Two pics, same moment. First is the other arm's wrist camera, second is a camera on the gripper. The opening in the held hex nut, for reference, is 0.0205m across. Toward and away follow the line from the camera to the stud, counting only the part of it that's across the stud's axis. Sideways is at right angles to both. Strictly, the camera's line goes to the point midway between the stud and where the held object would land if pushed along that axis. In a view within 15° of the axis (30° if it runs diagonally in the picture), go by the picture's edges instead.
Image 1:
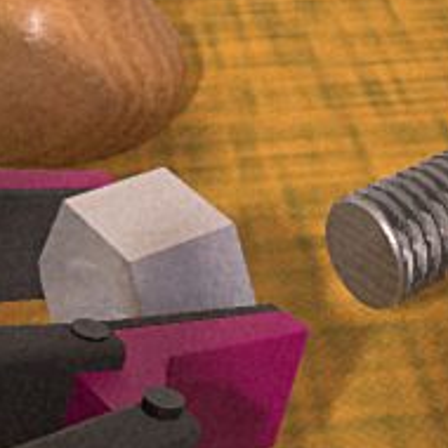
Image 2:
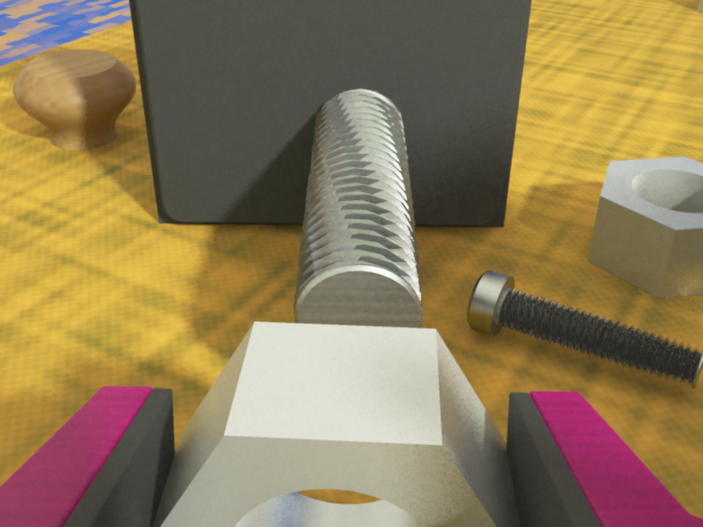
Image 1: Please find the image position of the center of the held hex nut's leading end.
(198, 287)
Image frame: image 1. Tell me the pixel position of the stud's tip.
(361, 254)
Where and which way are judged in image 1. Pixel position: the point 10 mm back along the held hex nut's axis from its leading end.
(139, 310)
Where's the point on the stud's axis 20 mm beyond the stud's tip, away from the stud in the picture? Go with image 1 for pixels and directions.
(265, 301)
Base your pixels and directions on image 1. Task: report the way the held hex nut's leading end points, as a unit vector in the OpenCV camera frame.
[0.79, -0.17, 0.59]
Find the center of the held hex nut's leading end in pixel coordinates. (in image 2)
(344, 440)
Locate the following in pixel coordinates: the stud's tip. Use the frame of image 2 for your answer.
(358, 321)
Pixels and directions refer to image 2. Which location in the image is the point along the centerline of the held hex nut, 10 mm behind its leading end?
(338, 509)
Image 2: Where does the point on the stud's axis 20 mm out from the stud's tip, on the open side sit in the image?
(358, 414)
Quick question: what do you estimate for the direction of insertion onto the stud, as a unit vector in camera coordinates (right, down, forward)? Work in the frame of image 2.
[0.01, -0.54, 0.84]
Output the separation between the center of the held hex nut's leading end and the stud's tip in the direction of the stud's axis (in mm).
31.6
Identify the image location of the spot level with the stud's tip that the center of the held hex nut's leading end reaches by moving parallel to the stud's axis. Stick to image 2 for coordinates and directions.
(347, 282)
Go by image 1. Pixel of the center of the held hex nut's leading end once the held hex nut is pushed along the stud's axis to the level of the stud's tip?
(355, 214)
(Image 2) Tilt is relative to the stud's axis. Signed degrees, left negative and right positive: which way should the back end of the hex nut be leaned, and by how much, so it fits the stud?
+2.7°
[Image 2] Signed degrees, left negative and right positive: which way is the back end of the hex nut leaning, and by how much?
-2.7°
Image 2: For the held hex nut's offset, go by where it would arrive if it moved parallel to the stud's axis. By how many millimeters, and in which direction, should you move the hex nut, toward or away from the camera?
6.9 mm away from the camera
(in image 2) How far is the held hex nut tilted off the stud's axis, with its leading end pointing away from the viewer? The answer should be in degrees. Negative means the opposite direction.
+1.3
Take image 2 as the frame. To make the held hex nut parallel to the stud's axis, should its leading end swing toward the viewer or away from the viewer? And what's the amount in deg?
1.3° toward
